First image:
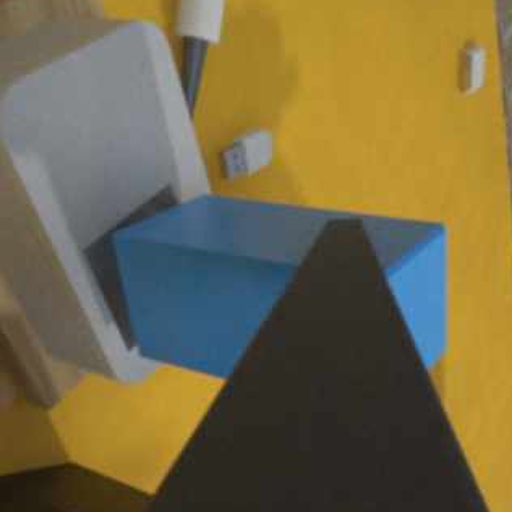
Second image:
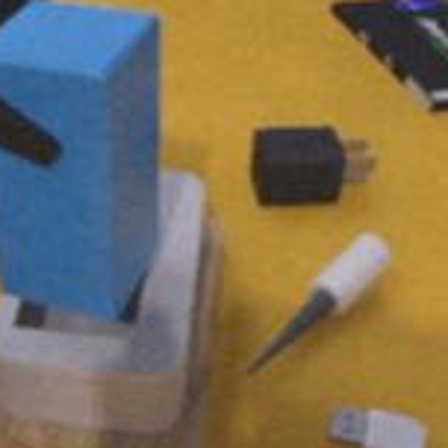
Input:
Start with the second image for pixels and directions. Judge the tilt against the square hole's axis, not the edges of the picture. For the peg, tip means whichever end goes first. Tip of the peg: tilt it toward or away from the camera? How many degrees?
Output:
Away, 3°

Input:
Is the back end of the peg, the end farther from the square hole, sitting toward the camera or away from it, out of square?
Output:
Away from it

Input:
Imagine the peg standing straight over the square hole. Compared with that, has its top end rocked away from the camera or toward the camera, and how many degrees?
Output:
Away from the camera, 3 degrees.

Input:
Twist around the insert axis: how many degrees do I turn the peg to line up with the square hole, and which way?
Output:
13°, counterclockwise
